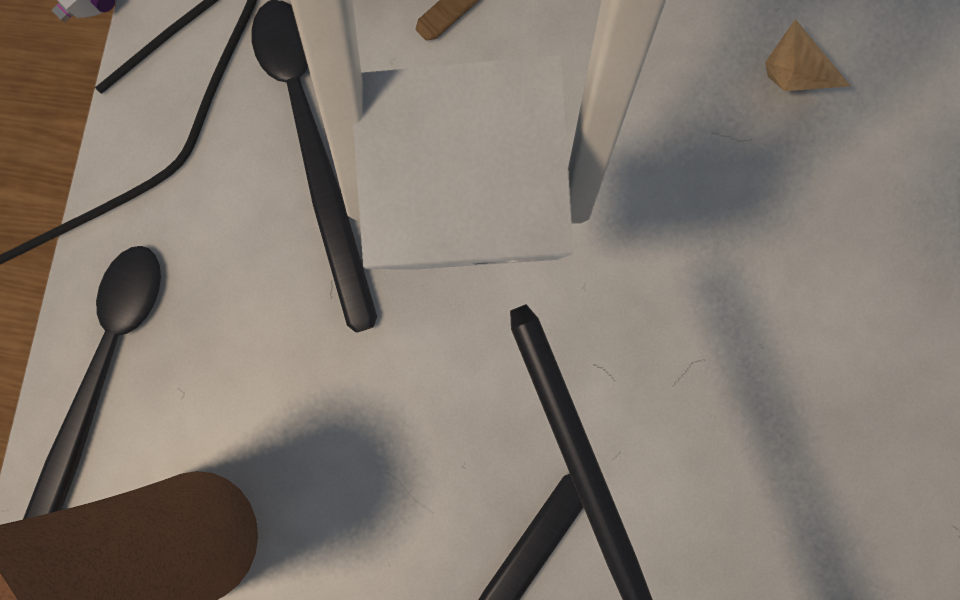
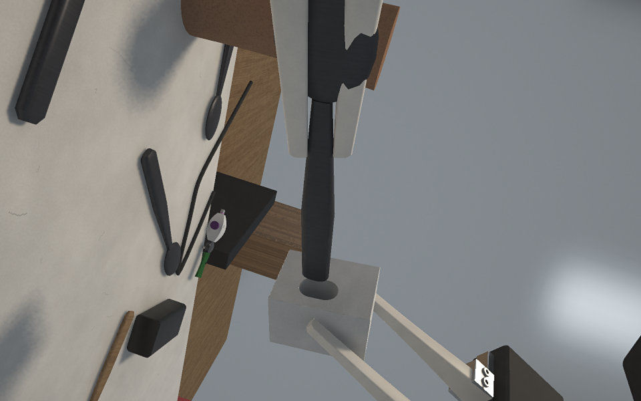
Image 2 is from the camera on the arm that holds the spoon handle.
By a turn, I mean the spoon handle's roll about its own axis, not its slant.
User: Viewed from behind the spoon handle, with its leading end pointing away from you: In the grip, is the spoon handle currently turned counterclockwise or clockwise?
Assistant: clockwise
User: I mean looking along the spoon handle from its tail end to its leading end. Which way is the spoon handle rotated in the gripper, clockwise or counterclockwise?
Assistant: clockwise
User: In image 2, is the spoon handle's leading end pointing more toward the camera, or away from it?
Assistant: away
